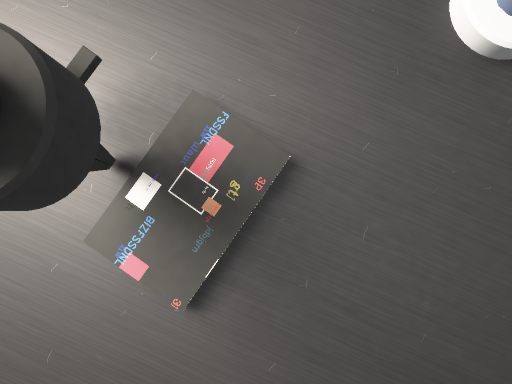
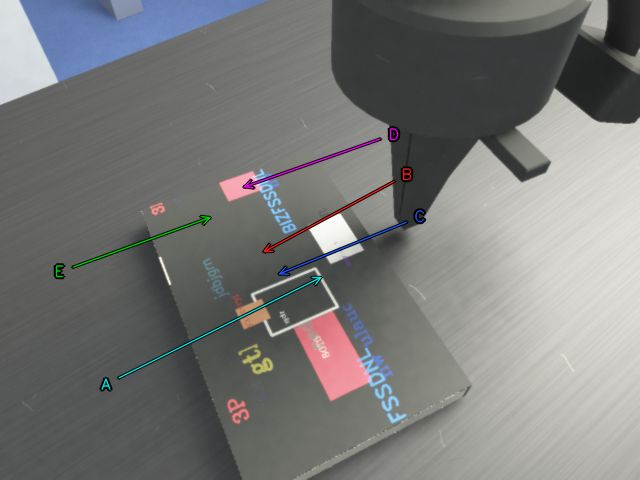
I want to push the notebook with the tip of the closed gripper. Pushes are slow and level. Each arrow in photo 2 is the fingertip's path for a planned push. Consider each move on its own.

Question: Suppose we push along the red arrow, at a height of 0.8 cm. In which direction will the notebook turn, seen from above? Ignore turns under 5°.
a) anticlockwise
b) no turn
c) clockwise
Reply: a

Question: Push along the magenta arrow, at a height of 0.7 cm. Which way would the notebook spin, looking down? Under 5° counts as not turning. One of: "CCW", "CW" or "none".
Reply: CCW

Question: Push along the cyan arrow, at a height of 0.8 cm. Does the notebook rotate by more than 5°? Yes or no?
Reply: No
